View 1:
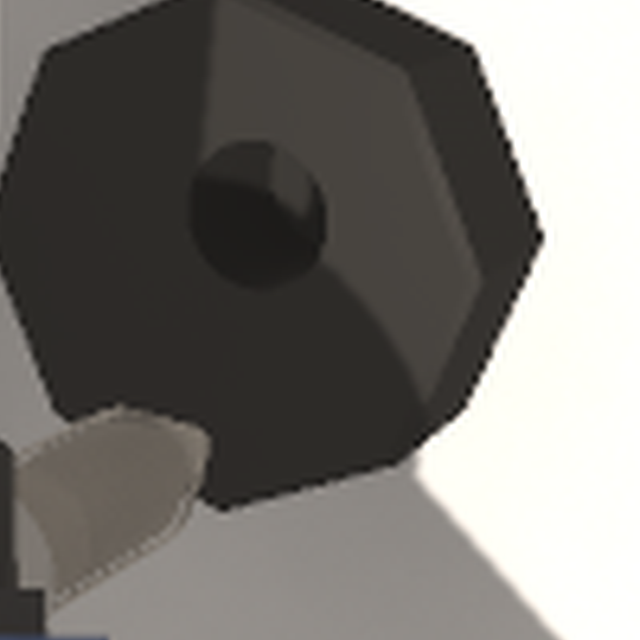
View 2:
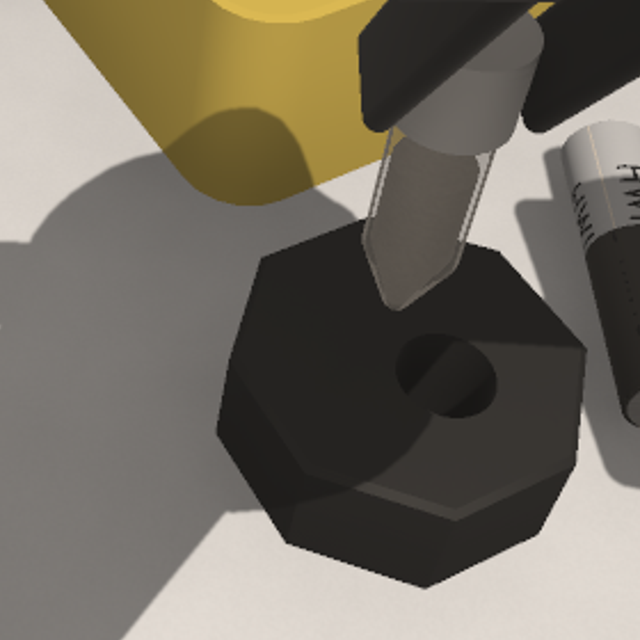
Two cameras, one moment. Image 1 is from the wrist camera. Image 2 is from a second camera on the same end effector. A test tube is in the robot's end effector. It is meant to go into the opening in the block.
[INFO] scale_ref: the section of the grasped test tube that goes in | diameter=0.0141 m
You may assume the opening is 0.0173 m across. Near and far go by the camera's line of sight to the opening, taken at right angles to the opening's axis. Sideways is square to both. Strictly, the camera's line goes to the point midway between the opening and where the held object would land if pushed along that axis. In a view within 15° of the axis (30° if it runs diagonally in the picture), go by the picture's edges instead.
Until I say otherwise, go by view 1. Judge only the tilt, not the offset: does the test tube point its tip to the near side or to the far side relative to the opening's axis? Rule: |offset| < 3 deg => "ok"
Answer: ok

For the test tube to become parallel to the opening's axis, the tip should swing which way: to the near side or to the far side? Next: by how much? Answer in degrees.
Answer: 2 deg to the far side

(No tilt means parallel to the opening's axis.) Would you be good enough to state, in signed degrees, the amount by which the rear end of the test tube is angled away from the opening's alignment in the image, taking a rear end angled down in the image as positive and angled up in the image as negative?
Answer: -2°

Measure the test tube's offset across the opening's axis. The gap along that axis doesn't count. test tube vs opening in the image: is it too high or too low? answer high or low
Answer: low

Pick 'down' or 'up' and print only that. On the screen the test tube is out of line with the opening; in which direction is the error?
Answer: down
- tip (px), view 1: (193, 443)
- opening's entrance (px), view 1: (256, 215)
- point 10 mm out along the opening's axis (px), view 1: (218, 233)
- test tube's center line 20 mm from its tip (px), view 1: (90, 501)
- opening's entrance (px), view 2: (446, 374)
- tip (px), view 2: (394, 301)
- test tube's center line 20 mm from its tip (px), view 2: (421, 211)
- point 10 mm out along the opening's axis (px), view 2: (458, 340)
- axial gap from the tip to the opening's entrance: 31.5 mm
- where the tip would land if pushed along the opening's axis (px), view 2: (359, 414)
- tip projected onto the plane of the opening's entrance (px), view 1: (315, 365)
